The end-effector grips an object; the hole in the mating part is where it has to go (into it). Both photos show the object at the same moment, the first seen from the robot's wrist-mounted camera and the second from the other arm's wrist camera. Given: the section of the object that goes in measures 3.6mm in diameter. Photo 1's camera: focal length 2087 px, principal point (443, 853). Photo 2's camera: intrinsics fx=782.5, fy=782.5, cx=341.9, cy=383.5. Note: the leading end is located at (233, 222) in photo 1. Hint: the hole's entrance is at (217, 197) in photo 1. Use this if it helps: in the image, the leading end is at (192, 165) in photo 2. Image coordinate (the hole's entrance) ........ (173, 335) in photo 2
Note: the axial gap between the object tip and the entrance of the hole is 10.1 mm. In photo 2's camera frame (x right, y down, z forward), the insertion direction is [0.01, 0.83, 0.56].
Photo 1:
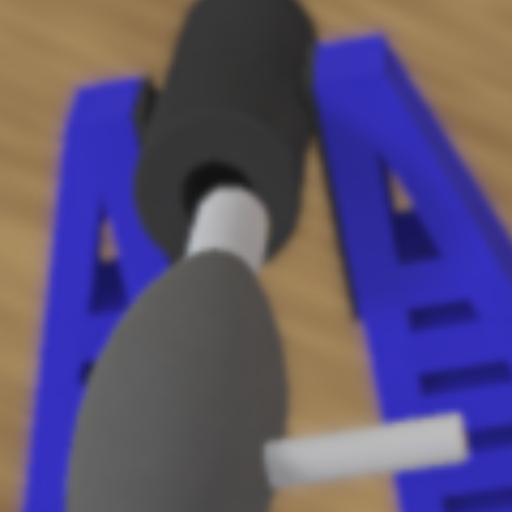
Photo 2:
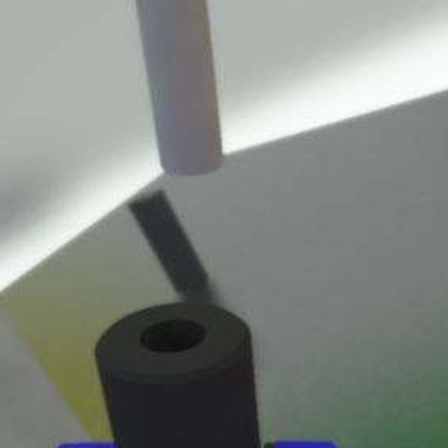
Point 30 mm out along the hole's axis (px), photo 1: (166, 431)
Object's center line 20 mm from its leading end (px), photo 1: (194, 384)
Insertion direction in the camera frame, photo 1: [-0.01, -0.60, 0.80]
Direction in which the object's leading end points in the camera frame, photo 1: [0.01, -0.60, 0.80]
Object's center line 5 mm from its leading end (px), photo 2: (180, 74)
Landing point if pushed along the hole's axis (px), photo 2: (211, 319)
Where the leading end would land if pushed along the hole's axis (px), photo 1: (246, 156)

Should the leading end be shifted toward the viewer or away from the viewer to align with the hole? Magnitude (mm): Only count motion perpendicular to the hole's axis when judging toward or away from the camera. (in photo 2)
1.5 mm toward

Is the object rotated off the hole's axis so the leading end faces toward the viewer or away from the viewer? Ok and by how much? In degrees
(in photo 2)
0°

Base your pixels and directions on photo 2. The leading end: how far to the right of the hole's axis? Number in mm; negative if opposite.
2.5

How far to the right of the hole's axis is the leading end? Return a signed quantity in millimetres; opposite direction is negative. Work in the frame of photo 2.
2.5

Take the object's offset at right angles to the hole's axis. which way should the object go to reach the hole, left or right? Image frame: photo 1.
left

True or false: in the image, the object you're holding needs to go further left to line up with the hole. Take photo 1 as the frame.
True
